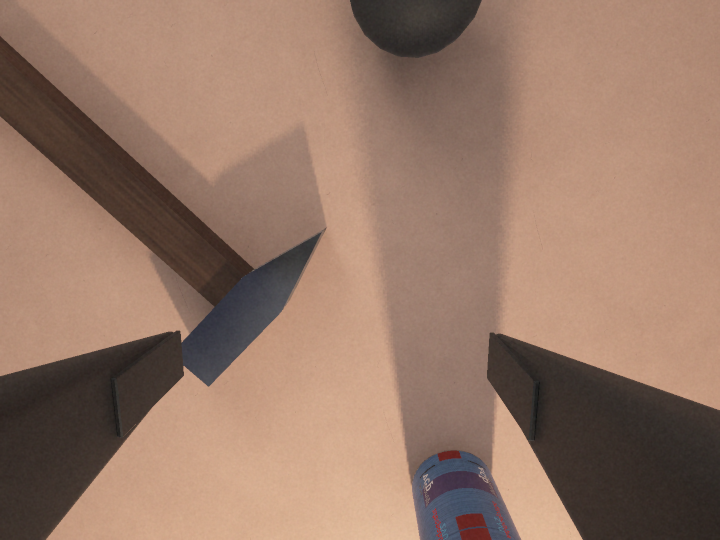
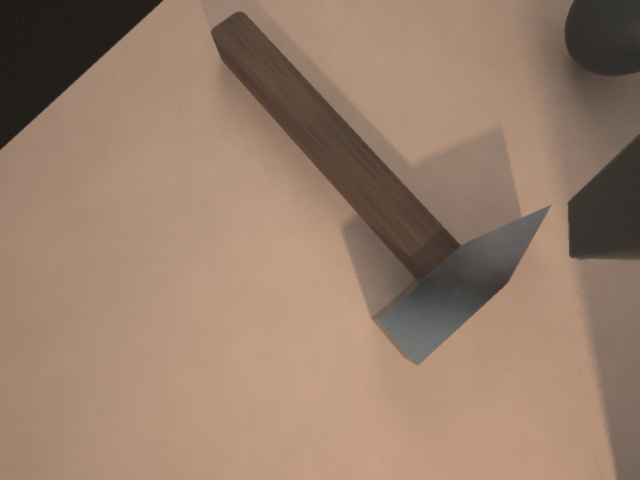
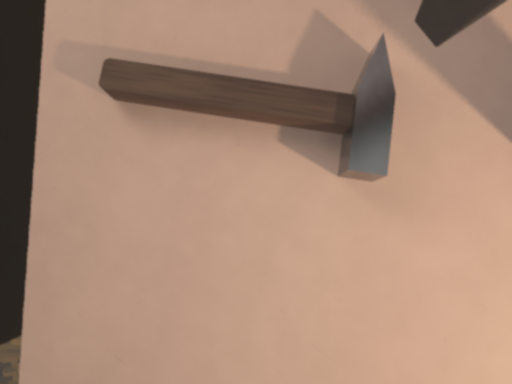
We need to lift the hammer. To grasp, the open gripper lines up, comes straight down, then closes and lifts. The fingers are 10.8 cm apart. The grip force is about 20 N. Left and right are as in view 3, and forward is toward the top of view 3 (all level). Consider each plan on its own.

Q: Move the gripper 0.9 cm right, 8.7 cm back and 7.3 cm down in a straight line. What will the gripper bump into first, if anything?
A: Nothing

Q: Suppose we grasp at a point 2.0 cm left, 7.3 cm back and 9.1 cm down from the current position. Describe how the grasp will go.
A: It slips out as the fingers close.

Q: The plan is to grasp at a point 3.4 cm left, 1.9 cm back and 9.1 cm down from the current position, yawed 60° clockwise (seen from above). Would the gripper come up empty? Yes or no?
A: No
